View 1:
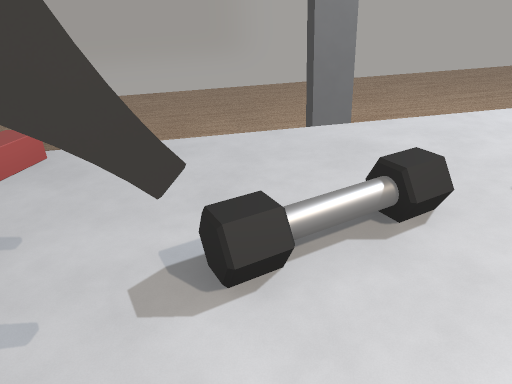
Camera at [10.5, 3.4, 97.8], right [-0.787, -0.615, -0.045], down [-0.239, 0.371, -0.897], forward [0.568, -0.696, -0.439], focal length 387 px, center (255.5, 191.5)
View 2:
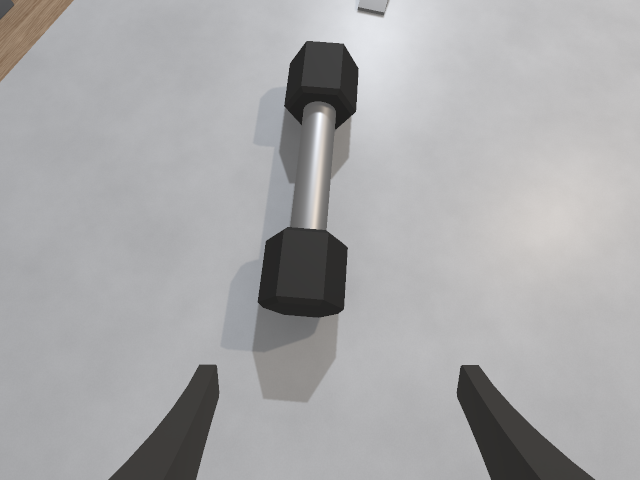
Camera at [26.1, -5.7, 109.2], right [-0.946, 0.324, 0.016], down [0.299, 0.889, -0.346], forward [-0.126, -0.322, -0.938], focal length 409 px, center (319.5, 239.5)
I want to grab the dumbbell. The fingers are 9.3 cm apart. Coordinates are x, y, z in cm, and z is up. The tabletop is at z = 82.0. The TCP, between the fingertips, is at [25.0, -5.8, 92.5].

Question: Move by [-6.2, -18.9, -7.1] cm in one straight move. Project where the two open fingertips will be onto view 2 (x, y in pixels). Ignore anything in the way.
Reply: [260, 88] and [389, 90]

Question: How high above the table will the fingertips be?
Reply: 3.4 cm

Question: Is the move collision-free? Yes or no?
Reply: Yes
